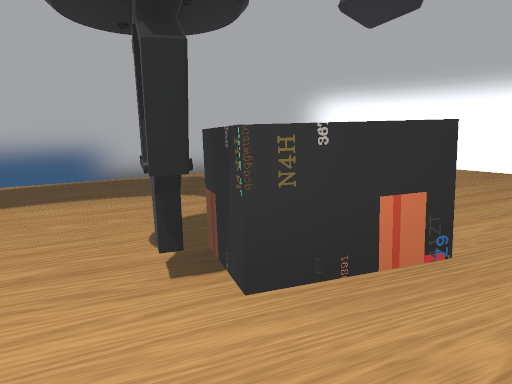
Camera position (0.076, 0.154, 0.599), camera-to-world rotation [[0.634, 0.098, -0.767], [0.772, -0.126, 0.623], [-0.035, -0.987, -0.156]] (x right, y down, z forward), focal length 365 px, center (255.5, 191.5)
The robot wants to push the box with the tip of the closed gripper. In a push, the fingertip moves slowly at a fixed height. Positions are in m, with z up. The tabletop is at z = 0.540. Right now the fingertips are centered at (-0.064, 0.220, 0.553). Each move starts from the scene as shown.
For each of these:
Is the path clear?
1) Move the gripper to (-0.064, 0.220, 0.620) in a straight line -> Yes
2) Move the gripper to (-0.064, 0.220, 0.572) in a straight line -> Yes
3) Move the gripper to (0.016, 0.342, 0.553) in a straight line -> No
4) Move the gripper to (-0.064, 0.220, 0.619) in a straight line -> Yes
